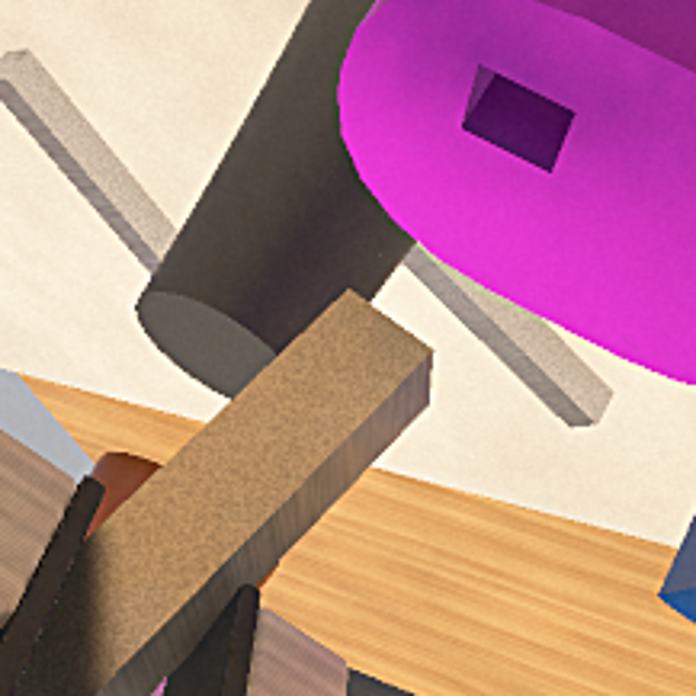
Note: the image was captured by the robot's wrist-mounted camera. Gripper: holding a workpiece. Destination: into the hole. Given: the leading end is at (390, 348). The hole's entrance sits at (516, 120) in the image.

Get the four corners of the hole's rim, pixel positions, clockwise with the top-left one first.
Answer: (478, 63), (576, 112), (551, 174), (460, 128)
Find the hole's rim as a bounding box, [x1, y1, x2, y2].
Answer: [460, 63, 576, 174]
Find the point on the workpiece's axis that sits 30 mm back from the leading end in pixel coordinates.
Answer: (85, 651)
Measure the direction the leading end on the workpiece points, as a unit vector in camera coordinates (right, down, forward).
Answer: [0.65, -0.66, 0.38]
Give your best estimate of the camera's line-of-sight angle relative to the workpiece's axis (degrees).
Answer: 66°
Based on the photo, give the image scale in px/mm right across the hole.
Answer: 12.5
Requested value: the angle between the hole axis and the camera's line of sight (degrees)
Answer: 53°
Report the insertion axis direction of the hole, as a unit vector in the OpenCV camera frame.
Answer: [0.46, -0.79, 0.40]
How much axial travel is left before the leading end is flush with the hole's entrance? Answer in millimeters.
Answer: 24.0 mm
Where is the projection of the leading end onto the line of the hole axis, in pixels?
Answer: (377, 351)
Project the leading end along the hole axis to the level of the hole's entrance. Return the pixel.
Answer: (529, 114)
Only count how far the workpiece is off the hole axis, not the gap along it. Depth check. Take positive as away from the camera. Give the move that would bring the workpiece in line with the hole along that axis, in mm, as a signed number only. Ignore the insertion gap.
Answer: +1.6
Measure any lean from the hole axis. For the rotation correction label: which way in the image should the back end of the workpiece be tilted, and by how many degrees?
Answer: Right, 13°
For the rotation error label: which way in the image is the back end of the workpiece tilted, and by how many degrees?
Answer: Left, 13°
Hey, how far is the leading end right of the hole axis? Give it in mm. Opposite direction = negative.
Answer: +0.7
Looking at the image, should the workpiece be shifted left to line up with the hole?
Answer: Yes
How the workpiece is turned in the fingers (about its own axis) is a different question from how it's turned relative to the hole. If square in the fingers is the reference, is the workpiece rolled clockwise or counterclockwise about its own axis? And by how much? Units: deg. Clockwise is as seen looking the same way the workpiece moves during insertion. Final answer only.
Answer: Counterclockwise, 28°
